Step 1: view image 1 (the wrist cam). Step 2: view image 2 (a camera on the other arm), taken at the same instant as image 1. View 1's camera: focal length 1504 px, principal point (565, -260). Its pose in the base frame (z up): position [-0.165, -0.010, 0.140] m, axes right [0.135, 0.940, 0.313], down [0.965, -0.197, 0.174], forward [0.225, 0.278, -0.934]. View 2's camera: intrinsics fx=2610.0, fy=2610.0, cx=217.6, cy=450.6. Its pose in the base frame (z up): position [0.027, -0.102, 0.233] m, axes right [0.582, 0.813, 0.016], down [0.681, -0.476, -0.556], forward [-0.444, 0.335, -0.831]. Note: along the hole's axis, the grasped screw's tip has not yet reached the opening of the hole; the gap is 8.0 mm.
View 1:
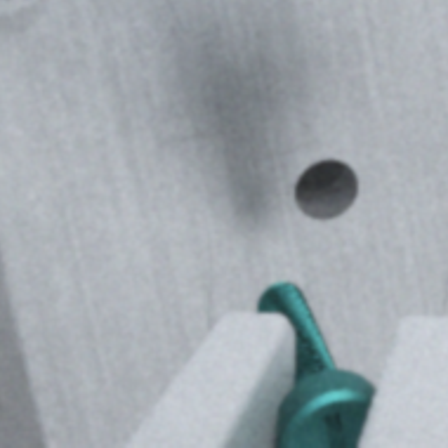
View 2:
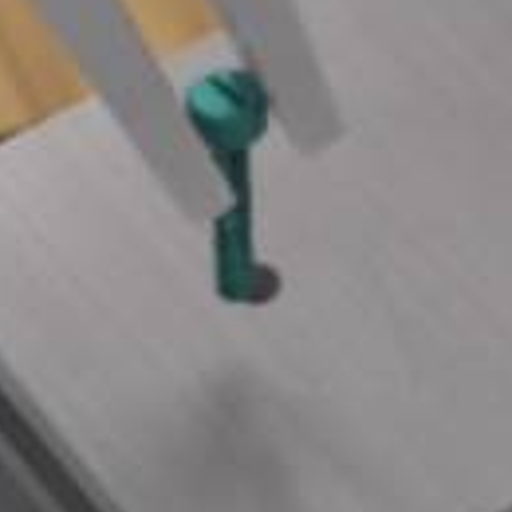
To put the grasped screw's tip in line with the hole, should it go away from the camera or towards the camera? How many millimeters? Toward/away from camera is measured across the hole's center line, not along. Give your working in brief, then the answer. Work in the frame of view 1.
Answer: View 1: tip at (280, 304), hole at (326, 189)
View 2: tip at (234, 289), hole at (254, 283)
Let g be the gap along the axis, d the offset away from view 1's camera, and s the offset to the right in view 1
s ≈ -6.2 mm
In view 1 it looks 6.9 mm out along the axis: 0.47 g + 0.88 d + 0.04 s = 6.9
In view 2 it looks -0.7 mm out along the axis: 0.61 g - 0.58 d + 0.55 s = -0.7
Solving: g = 8.1 mm, d = 3.8 mm
Answer: 3.8 mm towards
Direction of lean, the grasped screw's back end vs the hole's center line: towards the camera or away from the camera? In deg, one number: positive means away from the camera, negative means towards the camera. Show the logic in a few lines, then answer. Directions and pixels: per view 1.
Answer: If it were straight, the grasped screw would be seen about 31° from end-on
It's seen about 23° from end-on
Its back end leans 31 - 23 = 8° towards the camera, so its tip points away from the camera
Answer: -8
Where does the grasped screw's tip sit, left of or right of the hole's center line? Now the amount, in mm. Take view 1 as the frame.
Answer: 6.2 mm left
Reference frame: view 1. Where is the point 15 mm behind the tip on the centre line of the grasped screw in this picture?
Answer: (312, 384)
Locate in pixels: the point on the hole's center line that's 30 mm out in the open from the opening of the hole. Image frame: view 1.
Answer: (400, 393)
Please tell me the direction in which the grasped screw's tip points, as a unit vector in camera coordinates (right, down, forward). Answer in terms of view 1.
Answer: [-0.33, -0.02, 0.94]
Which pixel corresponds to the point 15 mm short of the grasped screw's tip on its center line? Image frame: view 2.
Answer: (230, 175)
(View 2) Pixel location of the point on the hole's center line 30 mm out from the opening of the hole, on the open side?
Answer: (263, 86)
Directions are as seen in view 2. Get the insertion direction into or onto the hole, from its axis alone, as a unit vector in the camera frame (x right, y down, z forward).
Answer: [-0.02, 0.56, 0.83]
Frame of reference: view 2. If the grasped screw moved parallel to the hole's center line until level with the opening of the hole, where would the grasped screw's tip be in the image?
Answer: (233, 338)
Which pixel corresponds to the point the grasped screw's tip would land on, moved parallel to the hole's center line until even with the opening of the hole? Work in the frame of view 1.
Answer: (267, 255)
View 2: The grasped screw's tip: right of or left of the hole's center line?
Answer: Left
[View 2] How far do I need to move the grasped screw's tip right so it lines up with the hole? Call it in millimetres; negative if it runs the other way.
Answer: 1.9
